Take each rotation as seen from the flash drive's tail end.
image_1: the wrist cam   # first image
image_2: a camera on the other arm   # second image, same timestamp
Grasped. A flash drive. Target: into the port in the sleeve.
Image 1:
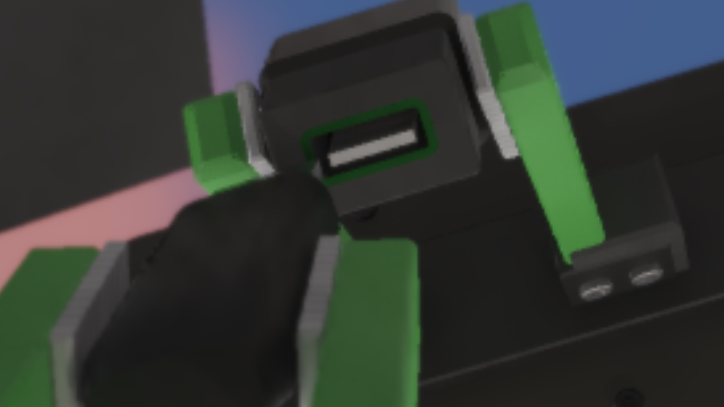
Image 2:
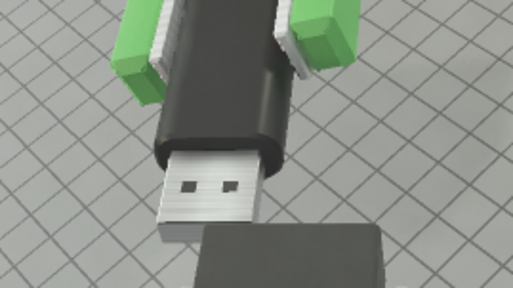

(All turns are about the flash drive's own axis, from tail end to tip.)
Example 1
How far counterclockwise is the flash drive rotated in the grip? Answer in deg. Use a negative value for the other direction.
17
